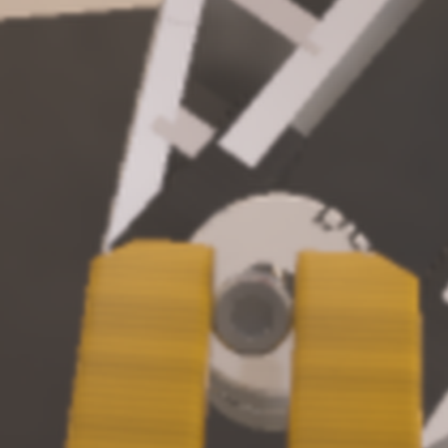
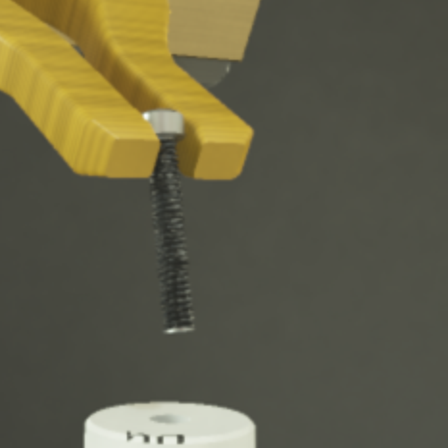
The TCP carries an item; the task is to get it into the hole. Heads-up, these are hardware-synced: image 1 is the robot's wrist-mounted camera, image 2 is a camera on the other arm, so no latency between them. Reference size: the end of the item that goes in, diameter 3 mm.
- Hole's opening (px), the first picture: [278, 293]
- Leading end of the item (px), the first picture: [263, 283]
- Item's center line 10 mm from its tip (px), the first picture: [257, 298]
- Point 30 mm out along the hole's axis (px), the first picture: [286, 209]
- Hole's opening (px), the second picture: [170, 419]
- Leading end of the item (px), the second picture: [179, 332]
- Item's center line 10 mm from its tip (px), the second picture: [168, 220]
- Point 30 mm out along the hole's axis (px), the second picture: [176, 72]
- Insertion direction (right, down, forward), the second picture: [-0.02, 0.99, -0.12]
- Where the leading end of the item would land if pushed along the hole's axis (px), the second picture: [178, 416]
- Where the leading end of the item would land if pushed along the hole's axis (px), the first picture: [262, 299]

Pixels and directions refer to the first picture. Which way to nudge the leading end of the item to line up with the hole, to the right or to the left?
Right

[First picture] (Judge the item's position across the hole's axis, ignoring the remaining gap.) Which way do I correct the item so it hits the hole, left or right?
right

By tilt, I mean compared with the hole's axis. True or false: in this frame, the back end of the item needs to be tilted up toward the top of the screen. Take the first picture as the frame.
True

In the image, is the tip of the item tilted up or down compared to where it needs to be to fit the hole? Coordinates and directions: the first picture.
up

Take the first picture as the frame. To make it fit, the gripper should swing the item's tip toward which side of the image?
Left

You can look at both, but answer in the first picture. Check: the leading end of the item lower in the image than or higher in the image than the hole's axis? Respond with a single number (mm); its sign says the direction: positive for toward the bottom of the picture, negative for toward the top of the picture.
0

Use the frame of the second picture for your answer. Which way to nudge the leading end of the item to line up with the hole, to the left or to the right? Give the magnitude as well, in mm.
1 mm left

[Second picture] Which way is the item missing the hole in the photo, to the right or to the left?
It's missing it to the right.
